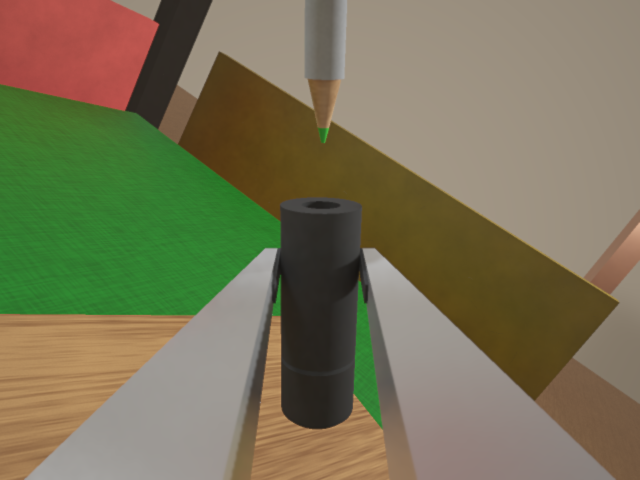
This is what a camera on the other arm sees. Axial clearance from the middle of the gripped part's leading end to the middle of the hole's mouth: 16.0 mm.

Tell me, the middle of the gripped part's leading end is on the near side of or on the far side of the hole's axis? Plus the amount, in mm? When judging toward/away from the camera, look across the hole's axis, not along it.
0.2 mm to the near side

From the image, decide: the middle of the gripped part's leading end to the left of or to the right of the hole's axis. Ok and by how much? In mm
0.2 mm right

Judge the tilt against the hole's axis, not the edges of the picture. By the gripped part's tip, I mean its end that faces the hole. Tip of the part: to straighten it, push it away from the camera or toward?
Toward

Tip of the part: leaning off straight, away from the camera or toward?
Away
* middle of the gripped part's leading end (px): (323, 142)
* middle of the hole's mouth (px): (321, 204)
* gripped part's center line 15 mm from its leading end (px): (324, 79)
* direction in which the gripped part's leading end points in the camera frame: [-0.02, 0.91, 0.41]
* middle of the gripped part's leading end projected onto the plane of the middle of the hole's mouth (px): (321, 205)
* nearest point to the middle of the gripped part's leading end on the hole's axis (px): (322, 142)
